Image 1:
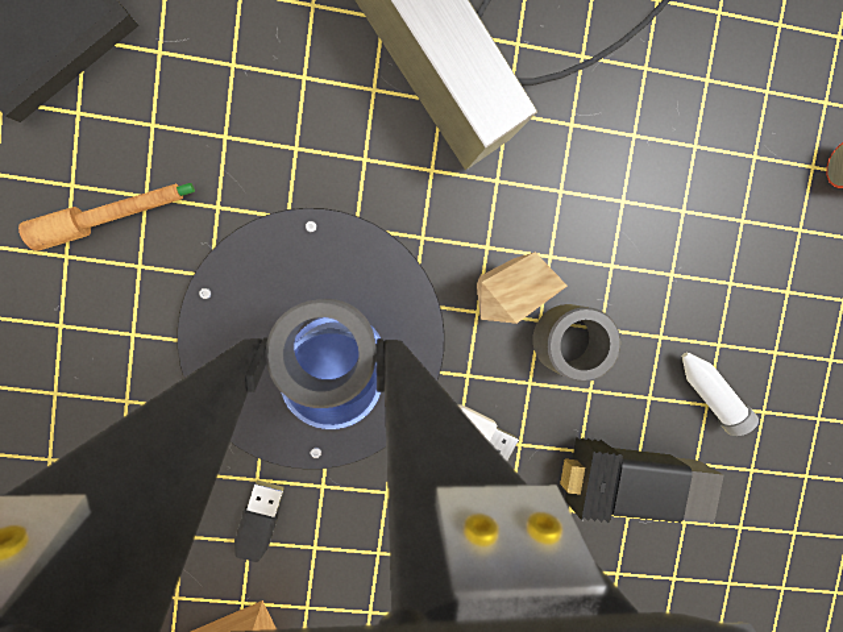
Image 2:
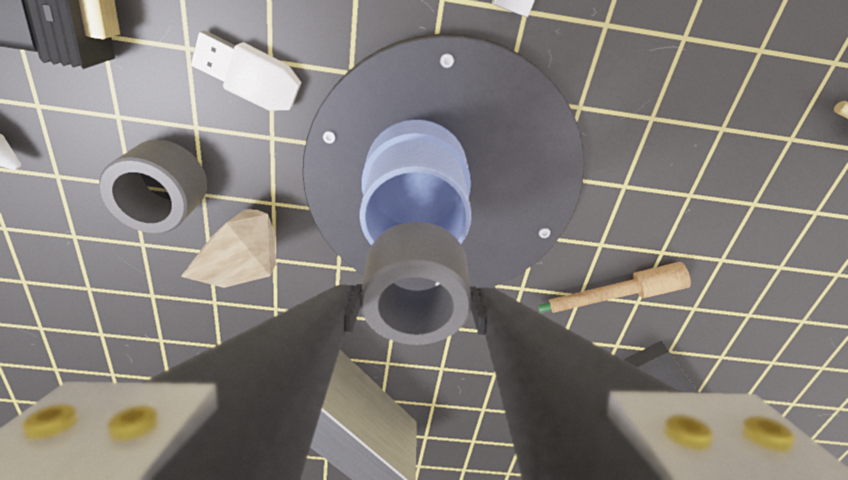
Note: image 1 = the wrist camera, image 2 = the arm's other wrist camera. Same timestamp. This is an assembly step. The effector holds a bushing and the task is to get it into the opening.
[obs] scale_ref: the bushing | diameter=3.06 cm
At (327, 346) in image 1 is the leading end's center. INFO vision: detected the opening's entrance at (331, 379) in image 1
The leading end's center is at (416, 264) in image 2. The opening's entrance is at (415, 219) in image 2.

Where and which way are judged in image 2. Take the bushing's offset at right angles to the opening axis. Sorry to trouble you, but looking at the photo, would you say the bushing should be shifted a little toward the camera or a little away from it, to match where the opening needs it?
toward
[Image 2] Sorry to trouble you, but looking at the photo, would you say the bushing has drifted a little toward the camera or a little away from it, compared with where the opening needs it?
away
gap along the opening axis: 7 mm
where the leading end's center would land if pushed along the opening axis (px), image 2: (416, 252)
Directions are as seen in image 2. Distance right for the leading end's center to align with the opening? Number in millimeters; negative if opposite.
-1
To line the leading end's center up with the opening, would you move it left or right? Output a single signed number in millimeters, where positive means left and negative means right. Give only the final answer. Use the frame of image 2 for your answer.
+1
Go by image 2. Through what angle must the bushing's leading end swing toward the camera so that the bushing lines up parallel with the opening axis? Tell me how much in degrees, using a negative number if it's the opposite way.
-2
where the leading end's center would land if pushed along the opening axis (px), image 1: (329, 343)
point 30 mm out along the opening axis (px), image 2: (414, 276)
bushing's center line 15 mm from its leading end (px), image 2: (416, 296)
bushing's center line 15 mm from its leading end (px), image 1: (322, 352)
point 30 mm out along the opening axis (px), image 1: (321, 403)
